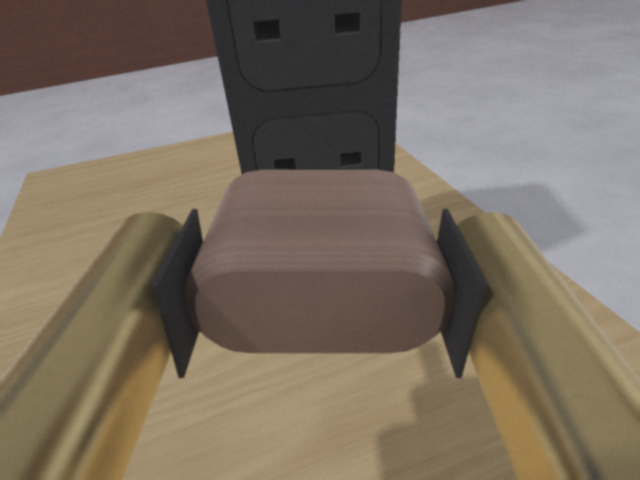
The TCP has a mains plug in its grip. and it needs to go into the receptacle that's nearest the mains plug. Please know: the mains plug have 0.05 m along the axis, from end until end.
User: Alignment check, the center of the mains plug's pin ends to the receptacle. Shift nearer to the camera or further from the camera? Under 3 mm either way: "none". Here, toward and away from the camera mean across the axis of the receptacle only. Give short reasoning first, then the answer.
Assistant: Leading end at [319, 175], receptacle at [317, 162]
Gap along the axis ≈ 33.6 mm
Pushed straight in, it lands at [311, 123]
Its miss has a component of 39.5 px nearer to the camera
Scale that way ≈ 2.92 px/mm
Offset = 39.5 / 2.92 = 13.5 mm
Answer: further
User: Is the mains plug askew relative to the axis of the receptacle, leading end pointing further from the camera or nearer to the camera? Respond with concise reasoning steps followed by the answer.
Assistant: If it were straight, the mains plug would be seen about 29° from end-on
It's seen about 24° from end-on
Its back end leans 29 - 24 = 5° nearer to the camera, so its leading end points further from the camera
Answer: further
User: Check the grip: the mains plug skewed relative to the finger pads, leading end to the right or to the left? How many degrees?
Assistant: 0°
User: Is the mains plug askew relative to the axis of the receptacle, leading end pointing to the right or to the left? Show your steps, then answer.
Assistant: Leading end at [319, 175]
30 mm back along its center line: [319, 242]
If it were straight, that would be at [331, 251]
The difference has a component of 10.3 px to the left
At about 5.3 px/mm, that's 10.3 / 5.3 = 1.9 mm
Its back end leans asin(1.9 / 30) = 4° that way, so its leading end points to the right
Answer: right
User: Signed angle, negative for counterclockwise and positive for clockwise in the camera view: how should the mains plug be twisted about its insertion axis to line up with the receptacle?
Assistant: -4°
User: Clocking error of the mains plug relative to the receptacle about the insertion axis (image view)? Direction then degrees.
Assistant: CW 4 deg
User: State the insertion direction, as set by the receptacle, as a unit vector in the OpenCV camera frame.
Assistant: [-0.08, -0.60, 0.80]
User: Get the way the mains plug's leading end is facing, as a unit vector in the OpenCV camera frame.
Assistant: [0.00, -0.54, 0.84]
